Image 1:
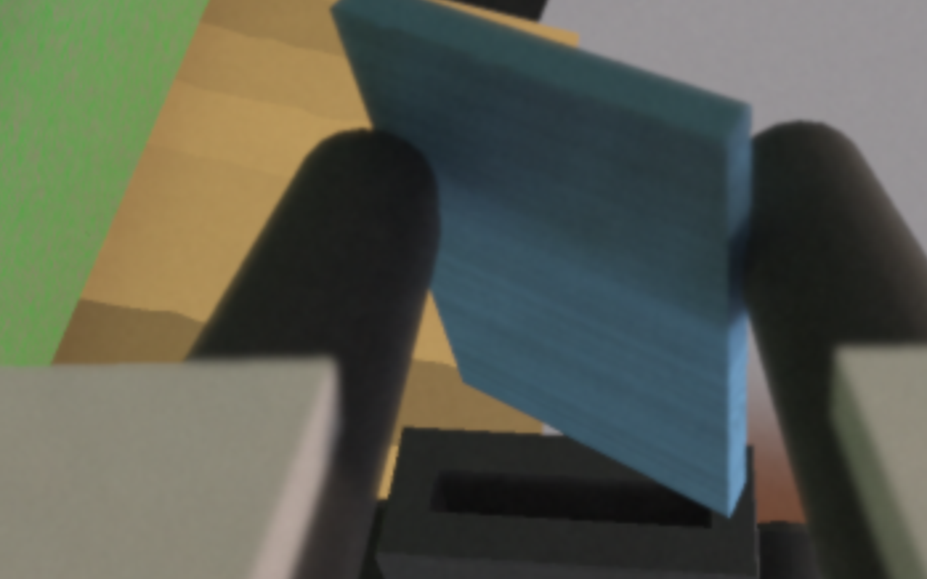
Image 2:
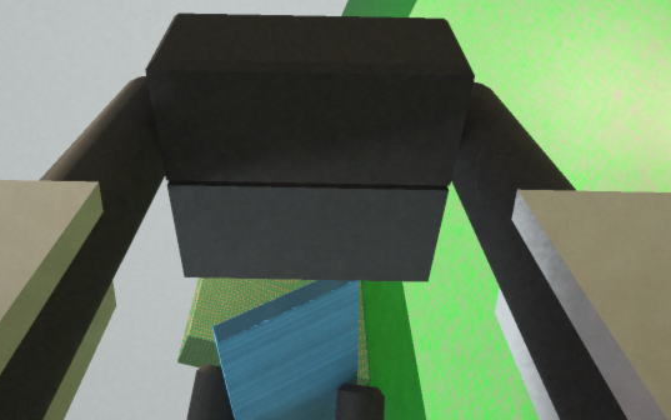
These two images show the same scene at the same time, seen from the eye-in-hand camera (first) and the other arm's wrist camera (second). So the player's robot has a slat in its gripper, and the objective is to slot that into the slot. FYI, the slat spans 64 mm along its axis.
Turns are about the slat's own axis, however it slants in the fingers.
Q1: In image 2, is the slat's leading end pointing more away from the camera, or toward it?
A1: toward
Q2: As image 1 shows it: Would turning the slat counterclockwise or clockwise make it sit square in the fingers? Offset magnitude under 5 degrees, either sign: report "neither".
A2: counterclockwise
